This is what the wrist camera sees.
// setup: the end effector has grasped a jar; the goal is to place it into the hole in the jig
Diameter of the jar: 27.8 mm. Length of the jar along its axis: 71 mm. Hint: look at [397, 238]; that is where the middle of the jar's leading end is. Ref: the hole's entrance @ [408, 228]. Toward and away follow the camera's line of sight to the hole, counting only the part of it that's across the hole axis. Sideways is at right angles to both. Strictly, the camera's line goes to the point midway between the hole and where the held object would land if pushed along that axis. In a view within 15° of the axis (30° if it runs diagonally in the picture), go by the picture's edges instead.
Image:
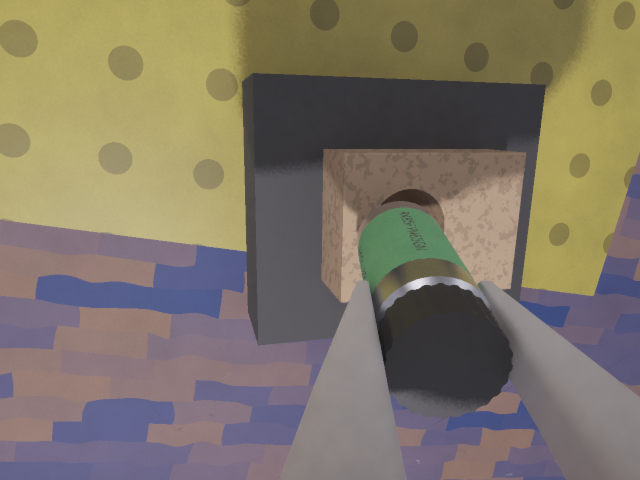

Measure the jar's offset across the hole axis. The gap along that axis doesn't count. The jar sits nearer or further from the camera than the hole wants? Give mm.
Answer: Nearer, 8 mm.
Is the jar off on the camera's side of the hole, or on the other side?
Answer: the camera's side
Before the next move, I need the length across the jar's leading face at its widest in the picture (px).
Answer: 71 px
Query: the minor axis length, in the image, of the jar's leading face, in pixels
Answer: 64 px
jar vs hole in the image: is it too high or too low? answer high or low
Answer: low
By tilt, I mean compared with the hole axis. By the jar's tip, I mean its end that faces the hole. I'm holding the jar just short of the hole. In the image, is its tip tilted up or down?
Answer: Up
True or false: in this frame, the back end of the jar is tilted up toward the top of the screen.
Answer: False
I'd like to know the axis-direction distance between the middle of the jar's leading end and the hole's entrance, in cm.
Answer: 1.2 cm
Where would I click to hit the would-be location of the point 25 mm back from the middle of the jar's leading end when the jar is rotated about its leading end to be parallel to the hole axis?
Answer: [431, 257]
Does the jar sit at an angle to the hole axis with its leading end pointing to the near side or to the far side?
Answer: Far side
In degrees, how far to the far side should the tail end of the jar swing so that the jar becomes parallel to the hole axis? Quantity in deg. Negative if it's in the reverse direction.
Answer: 9
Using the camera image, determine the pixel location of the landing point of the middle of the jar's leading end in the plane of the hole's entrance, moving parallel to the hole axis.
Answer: [384, 231]
